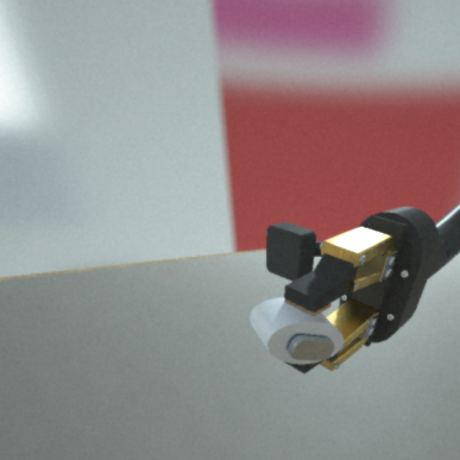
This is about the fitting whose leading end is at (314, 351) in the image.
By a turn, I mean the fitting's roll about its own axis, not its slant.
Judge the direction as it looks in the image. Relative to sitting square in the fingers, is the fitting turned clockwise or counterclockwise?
Clockwise
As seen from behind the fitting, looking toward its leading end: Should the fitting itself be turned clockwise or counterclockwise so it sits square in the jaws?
Clockwise
